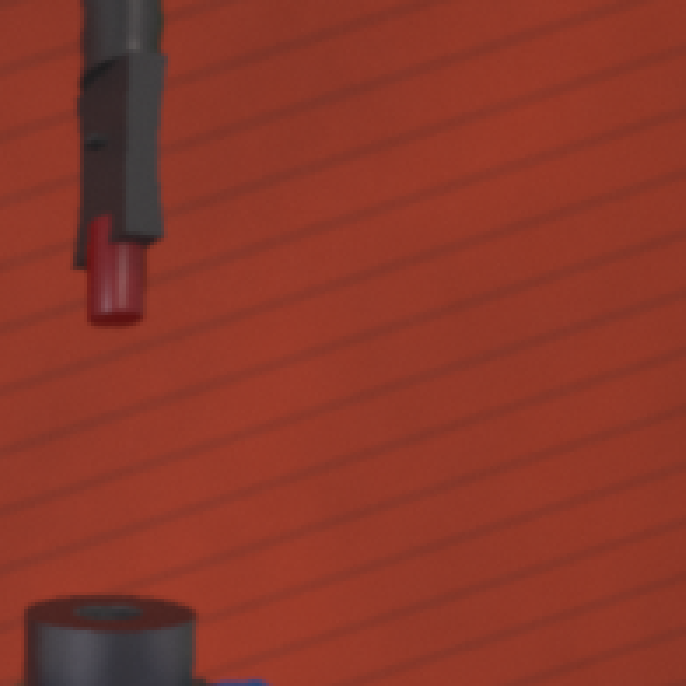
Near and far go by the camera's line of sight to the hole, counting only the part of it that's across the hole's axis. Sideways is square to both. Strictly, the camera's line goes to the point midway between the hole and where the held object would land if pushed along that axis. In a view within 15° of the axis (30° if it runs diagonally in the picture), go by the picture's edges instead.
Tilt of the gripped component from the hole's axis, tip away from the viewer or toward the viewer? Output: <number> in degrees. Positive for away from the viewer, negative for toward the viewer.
-21
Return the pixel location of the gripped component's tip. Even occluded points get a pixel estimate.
(115, 319)
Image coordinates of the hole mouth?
(108, 612)
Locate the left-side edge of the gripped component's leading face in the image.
(86, 321)
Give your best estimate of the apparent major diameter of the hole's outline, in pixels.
63 px
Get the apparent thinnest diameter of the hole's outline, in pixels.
14 px
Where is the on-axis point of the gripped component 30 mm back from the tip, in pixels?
(121, 30)
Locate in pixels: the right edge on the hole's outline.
(140, 612)
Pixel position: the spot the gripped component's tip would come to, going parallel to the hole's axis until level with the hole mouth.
(108, 612)
